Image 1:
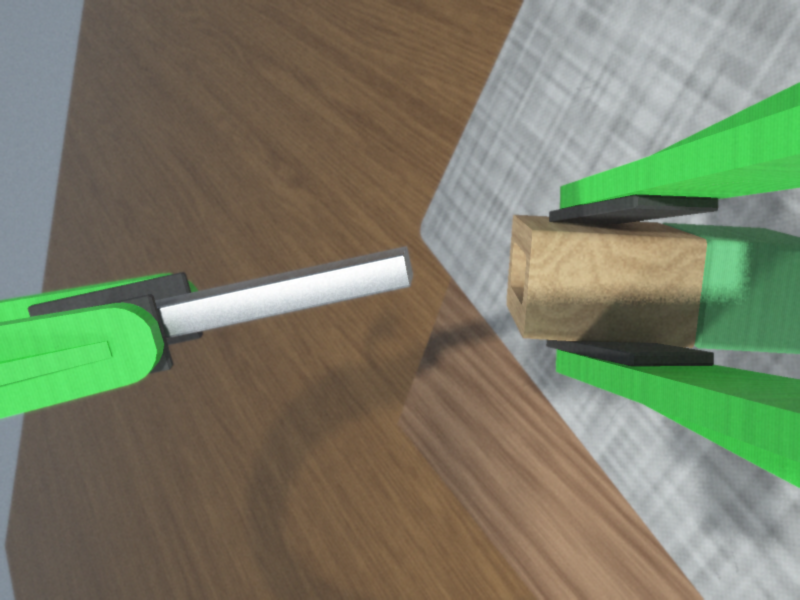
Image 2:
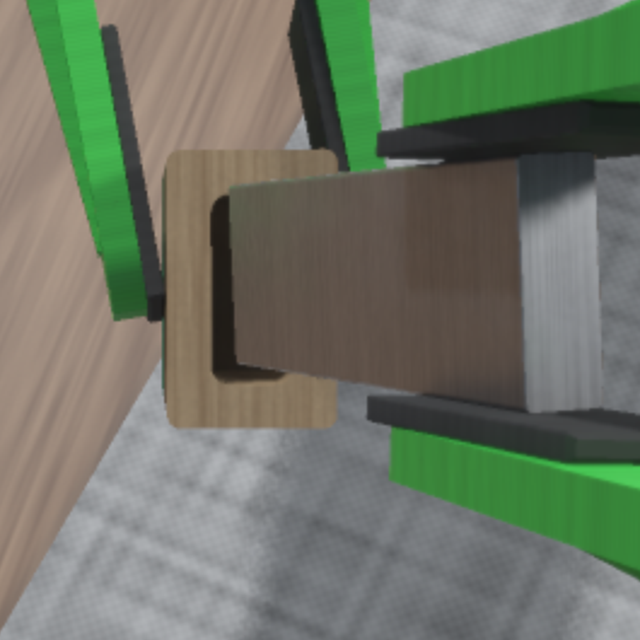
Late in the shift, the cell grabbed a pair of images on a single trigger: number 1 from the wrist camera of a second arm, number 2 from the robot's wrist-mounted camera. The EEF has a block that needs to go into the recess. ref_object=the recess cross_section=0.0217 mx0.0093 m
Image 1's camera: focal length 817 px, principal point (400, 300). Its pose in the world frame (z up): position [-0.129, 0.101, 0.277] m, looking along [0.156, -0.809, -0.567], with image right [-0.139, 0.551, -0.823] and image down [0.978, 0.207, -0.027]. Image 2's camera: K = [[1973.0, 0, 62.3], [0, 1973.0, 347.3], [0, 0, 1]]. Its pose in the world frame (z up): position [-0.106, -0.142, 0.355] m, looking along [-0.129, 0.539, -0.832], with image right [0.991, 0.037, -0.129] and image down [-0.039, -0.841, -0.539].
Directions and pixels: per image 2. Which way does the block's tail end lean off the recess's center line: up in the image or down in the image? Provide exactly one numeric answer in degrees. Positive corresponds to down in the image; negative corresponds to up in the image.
0
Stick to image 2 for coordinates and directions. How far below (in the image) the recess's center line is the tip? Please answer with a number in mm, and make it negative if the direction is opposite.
-2.0
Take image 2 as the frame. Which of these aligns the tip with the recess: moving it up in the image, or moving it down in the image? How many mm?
down, 2.0 mm
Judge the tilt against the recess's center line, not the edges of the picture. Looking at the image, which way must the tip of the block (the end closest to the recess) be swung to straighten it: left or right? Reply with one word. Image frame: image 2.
right
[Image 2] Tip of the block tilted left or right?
Left
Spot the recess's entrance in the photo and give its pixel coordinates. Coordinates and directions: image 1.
(517, 271)
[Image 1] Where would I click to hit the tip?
(408, 265)
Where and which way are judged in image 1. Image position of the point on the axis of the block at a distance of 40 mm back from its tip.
(207, 308)
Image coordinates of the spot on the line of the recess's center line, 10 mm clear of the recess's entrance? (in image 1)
(465, 268)
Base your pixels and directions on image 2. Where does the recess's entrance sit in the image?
(251, 289)
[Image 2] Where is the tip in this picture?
(260, 273)
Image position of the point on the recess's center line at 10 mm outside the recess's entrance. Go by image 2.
(257, 290)
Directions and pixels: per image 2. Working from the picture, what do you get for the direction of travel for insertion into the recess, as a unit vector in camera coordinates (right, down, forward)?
[0.04, -0.04, 1.00]
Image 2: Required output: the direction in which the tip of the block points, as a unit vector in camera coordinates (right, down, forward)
[-0.23, -0.05, 0.97]
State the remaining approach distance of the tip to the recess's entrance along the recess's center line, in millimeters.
21.0 mm
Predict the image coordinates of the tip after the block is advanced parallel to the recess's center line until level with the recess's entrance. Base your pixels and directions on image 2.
(249, 272)
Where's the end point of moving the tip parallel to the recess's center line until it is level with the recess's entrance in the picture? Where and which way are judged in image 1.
(519, 271)
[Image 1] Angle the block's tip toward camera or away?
away
